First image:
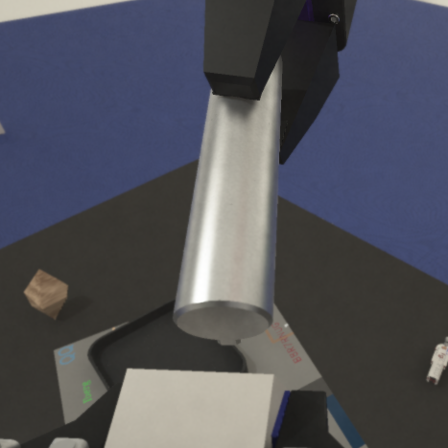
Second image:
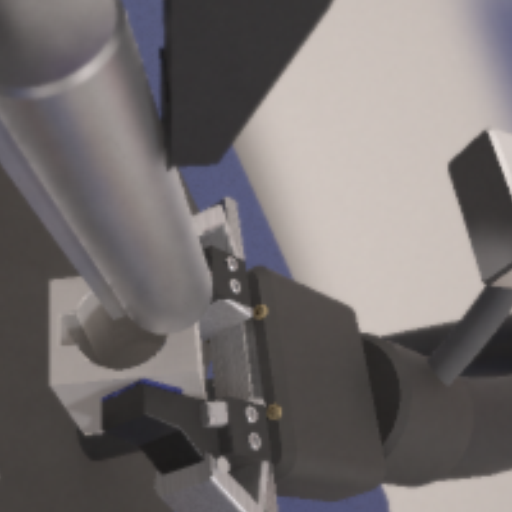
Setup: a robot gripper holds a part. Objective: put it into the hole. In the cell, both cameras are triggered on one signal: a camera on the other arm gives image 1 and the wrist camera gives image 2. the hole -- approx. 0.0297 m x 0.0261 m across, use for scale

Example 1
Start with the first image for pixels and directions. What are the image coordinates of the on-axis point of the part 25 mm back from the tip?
(232, 237)

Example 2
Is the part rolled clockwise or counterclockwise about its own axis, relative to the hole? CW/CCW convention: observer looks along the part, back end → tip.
counterclockwise

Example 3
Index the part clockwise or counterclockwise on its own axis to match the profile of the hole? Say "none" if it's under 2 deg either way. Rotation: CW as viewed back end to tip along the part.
clockwise

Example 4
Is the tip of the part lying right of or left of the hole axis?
left

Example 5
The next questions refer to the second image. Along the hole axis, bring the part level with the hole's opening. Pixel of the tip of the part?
(172, 313)

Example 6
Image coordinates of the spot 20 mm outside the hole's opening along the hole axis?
(107, 288)

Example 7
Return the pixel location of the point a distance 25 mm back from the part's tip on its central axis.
(149, 252)

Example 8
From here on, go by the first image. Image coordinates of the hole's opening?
(226, 387)

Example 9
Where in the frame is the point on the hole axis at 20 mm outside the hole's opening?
(240, 312)

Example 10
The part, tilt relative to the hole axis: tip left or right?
right

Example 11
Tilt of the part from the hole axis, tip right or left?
right

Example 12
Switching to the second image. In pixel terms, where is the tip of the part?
(168, 292)

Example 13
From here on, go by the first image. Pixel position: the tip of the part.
(223, 324)

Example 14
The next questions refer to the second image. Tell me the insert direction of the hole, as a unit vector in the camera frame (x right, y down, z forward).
[0.11, 0.52, 0.85]

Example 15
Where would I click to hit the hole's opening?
(120, 323)

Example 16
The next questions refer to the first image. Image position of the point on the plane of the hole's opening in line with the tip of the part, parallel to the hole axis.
(213, 376)

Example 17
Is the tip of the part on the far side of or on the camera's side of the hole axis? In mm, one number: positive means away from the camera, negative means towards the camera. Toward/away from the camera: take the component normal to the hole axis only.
-14

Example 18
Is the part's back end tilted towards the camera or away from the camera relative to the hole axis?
away

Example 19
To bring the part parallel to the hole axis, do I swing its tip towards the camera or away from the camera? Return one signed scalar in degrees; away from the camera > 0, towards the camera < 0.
6.1
